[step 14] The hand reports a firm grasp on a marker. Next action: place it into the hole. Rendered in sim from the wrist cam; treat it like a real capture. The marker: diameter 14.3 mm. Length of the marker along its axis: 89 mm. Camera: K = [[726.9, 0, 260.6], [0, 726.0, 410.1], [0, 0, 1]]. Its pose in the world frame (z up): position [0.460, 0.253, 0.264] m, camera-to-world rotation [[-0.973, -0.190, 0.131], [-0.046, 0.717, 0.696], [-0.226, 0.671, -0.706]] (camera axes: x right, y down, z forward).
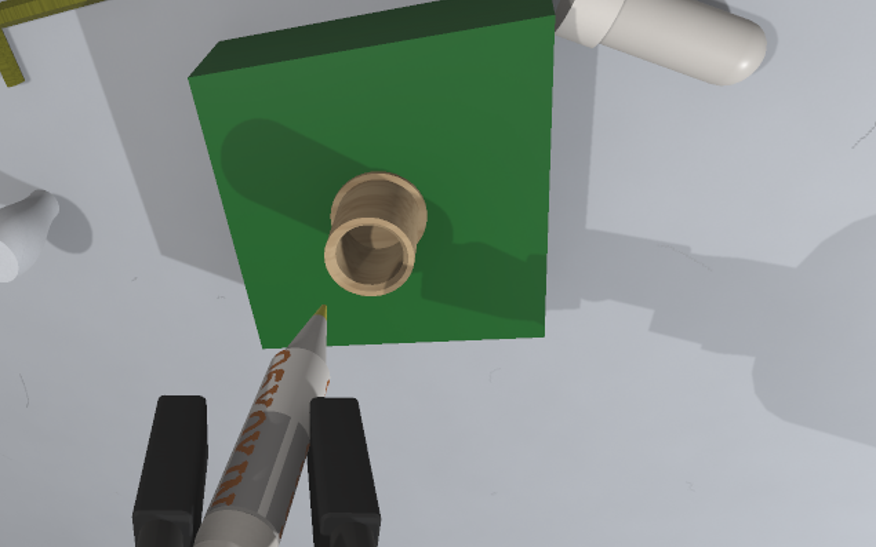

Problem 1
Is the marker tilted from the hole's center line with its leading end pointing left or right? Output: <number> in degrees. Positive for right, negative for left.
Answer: 2
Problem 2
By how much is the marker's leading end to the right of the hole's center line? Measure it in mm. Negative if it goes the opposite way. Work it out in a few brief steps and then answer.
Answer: Leading end at (324, 306), hole at (368, 258)
Gap along the axis ≈ 36.8 mm
Pushed straight in, it lands at (344, 236)
Its miss has a component of 29.0 px left
Scale that way ≈ 3.36 px/mm
Offset = 29.0 / 3.36 = 8.6 mm
Answer: -8.6
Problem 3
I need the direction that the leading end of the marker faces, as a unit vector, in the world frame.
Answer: [-0.03, 0.07, -1.00]
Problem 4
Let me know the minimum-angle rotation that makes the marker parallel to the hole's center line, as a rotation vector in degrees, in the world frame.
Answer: [-4, -2, 0]
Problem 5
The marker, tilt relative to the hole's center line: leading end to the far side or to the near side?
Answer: far side
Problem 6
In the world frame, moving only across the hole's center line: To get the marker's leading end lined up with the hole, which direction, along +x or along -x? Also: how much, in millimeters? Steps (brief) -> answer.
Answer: Move right ≈ 8.6 mm, along [-1.00, 0.09, 0.00]
Move to the far side ≈ 5.4 mm, along [0.09, 1.00, 0.00]
x: 8.6 × -1.0 + 5.4 × 0.09 = -8.1 mm
Answer: -x, 8.1 mm
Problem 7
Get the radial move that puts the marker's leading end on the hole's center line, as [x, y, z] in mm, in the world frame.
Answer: [-8.1, 6.2, 0.0]
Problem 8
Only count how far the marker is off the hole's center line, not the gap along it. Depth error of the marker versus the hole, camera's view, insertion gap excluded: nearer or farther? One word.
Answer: nearer
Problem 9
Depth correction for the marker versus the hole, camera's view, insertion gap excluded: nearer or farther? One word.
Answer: farther
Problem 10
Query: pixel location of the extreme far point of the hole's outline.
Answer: (360, 286)
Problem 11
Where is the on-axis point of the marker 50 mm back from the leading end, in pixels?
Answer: (279, 427)
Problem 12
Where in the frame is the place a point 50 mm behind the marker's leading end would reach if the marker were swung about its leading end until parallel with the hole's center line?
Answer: (285, 441)
